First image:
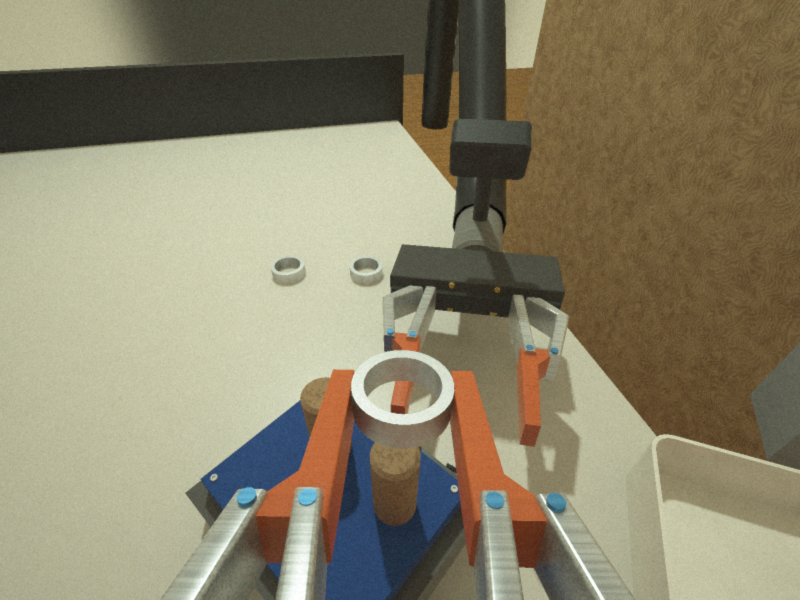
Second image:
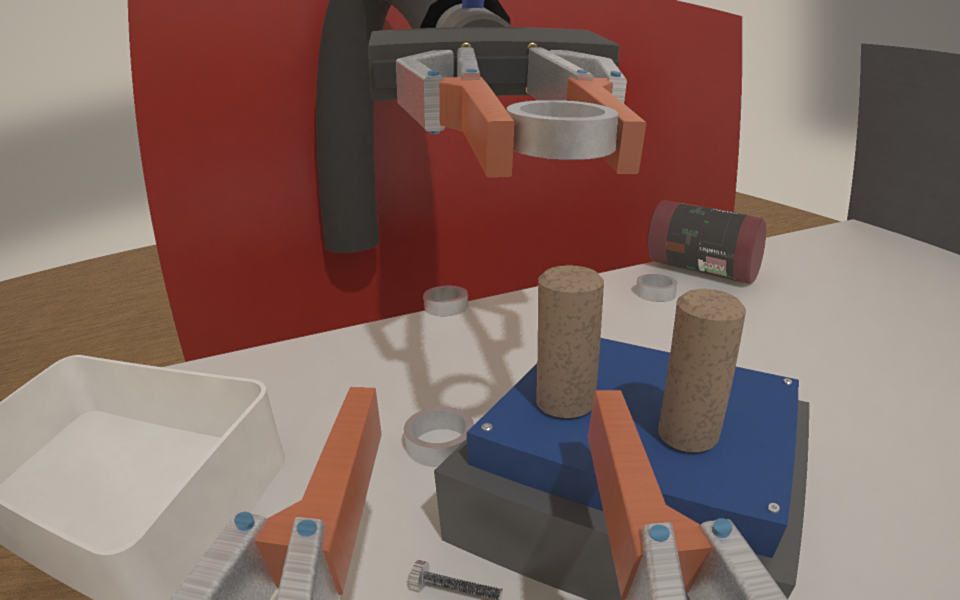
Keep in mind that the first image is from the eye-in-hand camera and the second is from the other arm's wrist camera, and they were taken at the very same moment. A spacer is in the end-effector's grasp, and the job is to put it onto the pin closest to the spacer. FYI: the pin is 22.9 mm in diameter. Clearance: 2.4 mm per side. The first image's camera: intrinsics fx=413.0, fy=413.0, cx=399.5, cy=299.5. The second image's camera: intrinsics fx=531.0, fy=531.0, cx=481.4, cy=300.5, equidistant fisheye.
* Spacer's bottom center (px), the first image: [401, 407]
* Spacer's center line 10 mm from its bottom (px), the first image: [402, 387]
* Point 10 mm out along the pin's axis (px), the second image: [572, 246]
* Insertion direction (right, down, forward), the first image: [-0.01, 0.75, 0.66]
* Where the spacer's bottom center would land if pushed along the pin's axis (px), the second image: [560, 269]
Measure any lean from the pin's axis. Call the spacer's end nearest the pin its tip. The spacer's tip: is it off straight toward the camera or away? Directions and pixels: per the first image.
Toward, by 8.3°.
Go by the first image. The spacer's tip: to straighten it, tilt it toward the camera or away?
Away, by 8.3°.
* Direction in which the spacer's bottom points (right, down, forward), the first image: [-0.02, 0.84, 0.55]
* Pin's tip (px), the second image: [571, 274]
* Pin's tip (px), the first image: [395, 453]
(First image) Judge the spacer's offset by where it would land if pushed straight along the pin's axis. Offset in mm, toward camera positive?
5.4 mm
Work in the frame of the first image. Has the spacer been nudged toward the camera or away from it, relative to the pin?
Toward it
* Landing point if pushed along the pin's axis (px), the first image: [400, 465]
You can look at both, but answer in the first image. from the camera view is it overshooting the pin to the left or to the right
to the right
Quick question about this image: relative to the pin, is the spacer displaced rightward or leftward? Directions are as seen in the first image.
It's displaced rightward.
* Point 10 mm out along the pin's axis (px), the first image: [395, 442]
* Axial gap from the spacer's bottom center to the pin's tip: 43.8 mm
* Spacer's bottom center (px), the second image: [561, 145]
